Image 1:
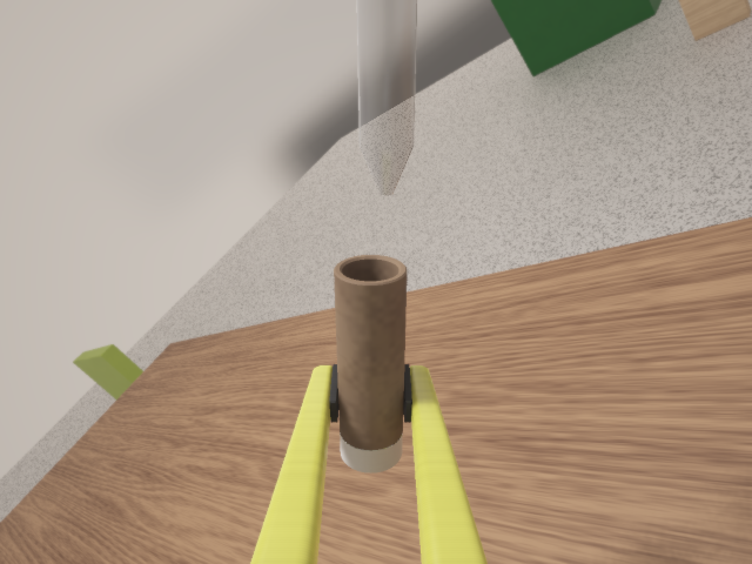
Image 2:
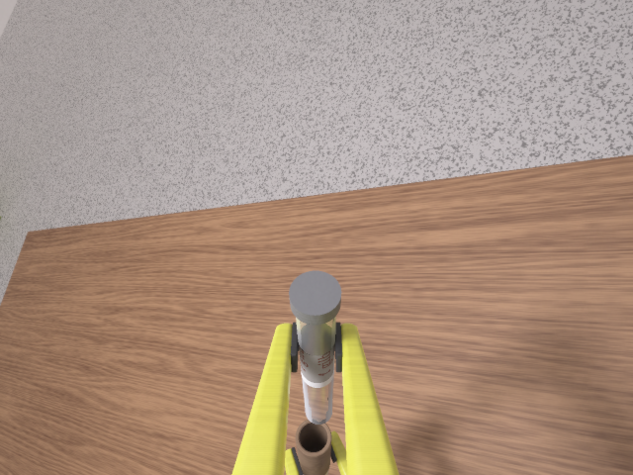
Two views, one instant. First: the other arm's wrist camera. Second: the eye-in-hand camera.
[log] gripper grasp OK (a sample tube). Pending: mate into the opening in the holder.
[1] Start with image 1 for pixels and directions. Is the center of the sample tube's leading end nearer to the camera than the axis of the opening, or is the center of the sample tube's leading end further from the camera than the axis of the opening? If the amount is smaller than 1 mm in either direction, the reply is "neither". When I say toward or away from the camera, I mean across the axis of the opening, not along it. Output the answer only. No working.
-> Further

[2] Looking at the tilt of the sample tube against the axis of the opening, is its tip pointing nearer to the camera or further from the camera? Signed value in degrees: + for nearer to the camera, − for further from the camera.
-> 0

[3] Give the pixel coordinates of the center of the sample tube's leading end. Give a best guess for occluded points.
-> [386, 193]

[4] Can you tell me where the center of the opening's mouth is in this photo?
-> [370, 268]

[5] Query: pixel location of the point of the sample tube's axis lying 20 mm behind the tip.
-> [386, 103]

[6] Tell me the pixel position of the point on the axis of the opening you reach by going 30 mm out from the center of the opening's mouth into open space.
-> [369, 143]

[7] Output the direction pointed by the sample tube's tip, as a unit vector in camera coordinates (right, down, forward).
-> [0.01, 0.91, 0.42]

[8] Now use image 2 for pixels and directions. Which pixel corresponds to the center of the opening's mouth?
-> [313, 436]

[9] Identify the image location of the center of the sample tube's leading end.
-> [319, 418]

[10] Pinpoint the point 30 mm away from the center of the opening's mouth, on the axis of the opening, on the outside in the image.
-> [312, 417]

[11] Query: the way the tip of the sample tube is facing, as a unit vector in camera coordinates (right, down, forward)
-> [0.01, 0.63, 0.77]

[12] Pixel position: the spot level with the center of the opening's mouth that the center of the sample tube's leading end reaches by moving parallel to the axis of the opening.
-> [319, 430]

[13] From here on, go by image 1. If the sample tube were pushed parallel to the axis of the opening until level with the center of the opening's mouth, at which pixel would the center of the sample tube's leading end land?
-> [385, 265]
